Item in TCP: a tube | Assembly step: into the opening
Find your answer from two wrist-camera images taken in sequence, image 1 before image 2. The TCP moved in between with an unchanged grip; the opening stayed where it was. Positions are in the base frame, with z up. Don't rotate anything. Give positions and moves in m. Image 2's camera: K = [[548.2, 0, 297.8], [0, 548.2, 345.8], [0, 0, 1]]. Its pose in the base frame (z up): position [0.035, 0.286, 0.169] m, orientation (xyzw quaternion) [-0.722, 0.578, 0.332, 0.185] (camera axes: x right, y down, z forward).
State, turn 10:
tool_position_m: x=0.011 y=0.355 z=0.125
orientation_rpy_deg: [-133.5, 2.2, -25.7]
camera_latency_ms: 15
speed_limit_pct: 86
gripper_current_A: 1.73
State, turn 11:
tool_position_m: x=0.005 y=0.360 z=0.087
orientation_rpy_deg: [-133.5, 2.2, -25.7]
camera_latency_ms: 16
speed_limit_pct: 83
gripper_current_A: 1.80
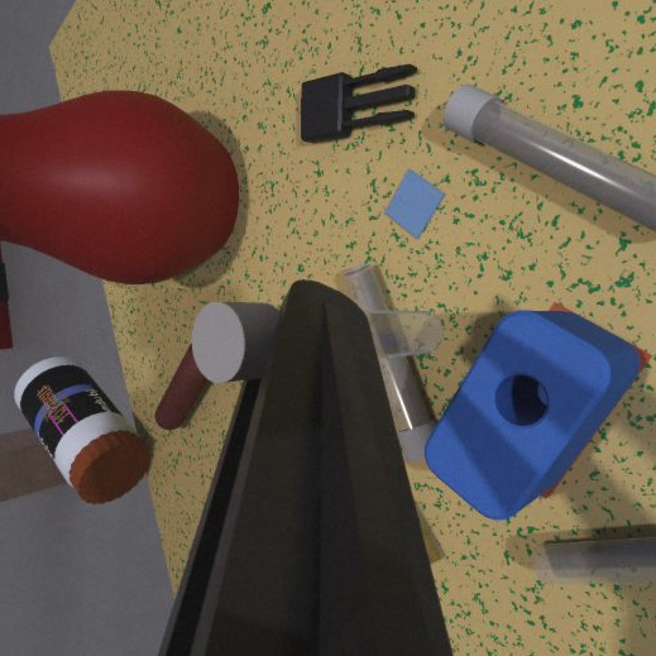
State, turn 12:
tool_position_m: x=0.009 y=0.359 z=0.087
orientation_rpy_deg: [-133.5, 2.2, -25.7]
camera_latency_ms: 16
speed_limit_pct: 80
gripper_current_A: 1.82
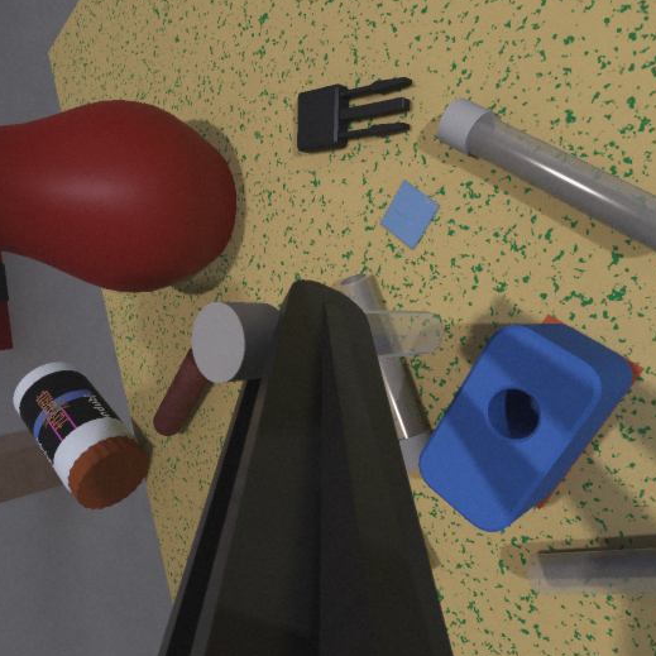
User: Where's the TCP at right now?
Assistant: x=0.009 y=0.359 z=0.087

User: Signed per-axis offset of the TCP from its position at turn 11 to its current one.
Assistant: x=0.004 y=-0.001 z=0.000

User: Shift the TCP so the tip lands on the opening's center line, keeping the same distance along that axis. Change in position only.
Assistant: x=-0.015 y=-0.025 z=0.001

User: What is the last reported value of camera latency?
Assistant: 16 ms
